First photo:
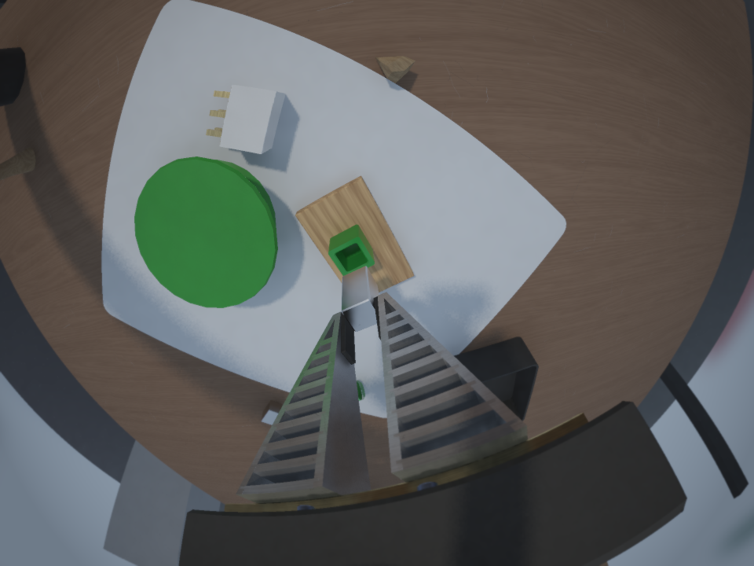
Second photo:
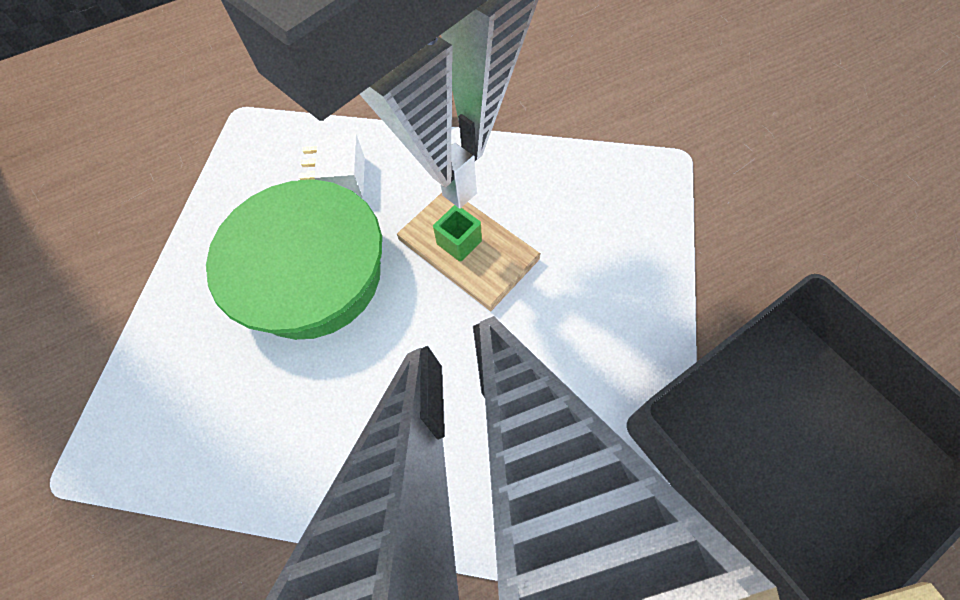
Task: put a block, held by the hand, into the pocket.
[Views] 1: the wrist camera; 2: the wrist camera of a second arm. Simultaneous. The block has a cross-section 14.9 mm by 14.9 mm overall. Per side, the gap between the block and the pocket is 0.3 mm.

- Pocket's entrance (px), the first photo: (351, 258)
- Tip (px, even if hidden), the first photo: (360, 281)
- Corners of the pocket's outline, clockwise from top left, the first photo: (334, 254), (356, 243), (368, 262), (347, 272)
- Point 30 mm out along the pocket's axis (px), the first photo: (352, 284)
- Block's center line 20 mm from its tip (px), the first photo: (361, 302)
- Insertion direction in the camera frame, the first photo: [-0.09, -0.54, 0.84]
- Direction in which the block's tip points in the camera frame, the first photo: [-0.08, -0.53, 0.84]
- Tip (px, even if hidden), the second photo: (459, 194)
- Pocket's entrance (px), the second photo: (456, 224)
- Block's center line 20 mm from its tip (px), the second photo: (456, 171)
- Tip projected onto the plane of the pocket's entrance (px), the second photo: (462, 221)
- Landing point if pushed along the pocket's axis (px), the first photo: (358, 257)
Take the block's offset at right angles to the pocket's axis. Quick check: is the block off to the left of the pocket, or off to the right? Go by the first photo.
It's off to the right.
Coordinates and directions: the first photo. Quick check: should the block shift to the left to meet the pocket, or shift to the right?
It should shift to the left.
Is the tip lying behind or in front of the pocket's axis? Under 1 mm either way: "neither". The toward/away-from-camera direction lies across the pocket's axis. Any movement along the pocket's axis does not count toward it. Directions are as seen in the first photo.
neither
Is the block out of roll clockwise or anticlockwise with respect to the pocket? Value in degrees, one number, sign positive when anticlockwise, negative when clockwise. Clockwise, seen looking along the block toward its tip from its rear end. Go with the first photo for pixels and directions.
-2
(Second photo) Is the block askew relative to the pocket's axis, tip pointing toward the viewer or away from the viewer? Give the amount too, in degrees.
Toward, 1°
